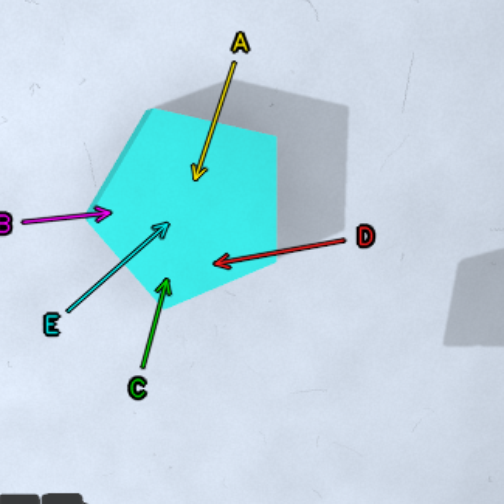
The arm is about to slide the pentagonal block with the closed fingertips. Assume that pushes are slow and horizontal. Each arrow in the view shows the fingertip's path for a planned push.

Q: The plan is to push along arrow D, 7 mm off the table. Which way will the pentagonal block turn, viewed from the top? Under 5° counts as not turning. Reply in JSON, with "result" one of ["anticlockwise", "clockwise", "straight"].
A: {"result": "clockwise"}

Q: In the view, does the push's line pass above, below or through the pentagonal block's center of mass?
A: Below it

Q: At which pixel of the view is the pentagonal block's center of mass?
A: (186, 207)

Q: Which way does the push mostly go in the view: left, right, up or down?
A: left
